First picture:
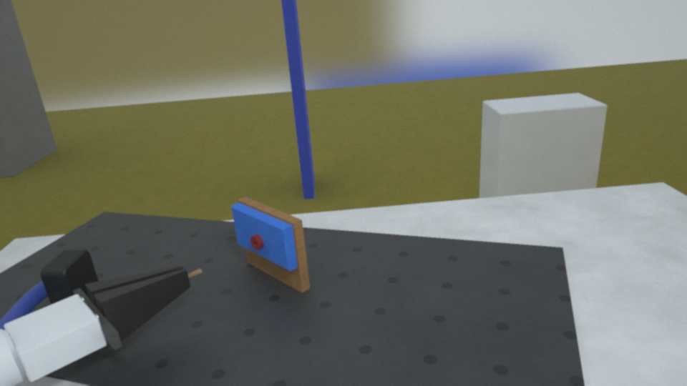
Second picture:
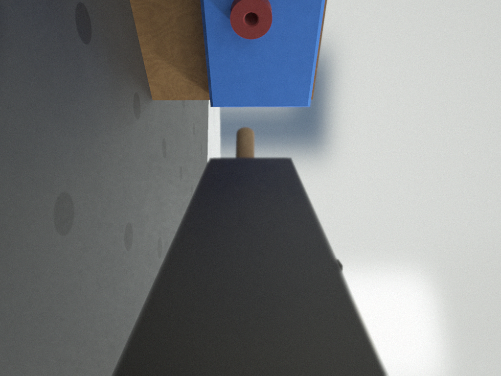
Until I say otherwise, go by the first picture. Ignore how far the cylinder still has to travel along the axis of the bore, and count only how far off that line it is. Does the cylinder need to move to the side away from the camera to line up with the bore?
No
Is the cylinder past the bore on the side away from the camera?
Yes
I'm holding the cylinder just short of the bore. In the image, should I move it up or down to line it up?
up
